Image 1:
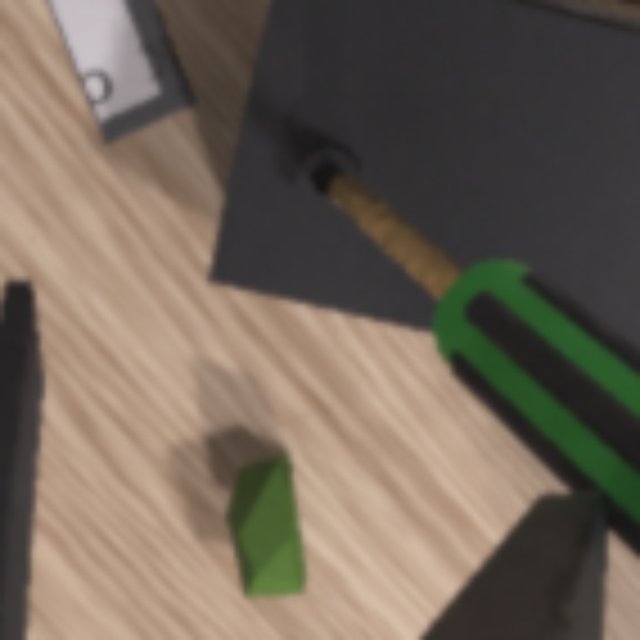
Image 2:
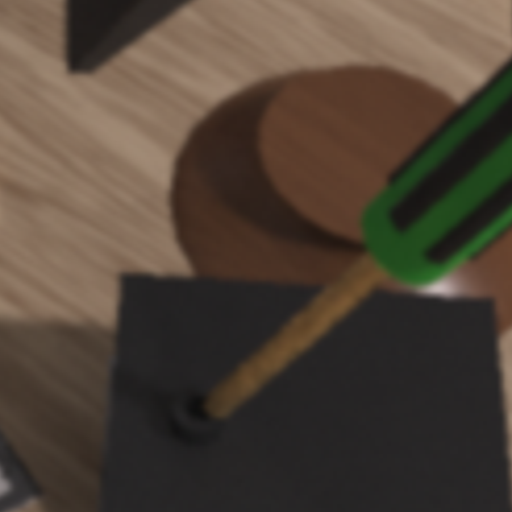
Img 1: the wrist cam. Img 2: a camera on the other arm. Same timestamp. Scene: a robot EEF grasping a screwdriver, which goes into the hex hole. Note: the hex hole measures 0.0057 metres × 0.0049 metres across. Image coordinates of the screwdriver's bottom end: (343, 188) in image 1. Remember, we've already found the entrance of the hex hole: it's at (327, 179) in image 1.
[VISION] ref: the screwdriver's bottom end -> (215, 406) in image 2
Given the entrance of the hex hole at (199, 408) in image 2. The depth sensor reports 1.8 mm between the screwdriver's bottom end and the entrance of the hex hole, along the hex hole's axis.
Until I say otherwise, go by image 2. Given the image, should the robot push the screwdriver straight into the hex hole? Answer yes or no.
No. Swing the screwdriver's rear end 22.9 degrees left, pivoting on its tip. Twist it 20.0 degrees clockwise, as seen from its rear end. Shift the screwdriver 3 mm left. Then push it straight in.
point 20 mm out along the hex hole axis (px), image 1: (317, 202)
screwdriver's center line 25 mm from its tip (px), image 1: (398, 238)
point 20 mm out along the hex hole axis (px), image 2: (209, 347)
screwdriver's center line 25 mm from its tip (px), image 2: (288, 343)
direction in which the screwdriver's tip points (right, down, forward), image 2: [-0.33, 0.43, 0.84]
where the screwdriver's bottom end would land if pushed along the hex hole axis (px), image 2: (214, 411)
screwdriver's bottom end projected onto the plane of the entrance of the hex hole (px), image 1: (343, 186)
